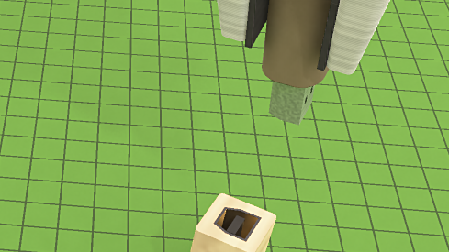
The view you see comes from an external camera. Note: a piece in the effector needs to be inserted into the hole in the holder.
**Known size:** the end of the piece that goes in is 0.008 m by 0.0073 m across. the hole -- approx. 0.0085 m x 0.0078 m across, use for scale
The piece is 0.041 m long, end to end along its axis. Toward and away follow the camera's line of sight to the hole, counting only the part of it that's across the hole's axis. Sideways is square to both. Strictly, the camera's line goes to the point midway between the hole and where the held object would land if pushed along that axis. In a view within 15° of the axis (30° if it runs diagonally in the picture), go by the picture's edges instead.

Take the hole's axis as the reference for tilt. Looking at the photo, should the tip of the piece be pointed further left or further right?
It should be pointed further left.
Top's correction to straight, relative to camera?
8° away from the camera.
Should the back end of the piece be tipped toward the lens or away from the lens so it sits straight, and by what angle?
Away from the lens, 8°
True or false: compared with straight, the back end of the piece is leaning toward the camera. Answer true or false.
true
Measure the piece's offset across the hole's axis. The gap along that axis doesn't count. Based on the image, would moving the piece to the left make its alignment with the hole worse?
No
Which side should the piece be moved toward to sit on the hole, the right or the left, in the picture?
left
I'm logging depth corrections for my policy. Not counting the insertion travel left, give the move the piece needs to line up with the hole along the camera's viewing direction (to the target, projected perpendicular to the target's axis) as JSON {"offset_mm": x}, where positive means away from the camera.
{"offset_mm": -8.2}
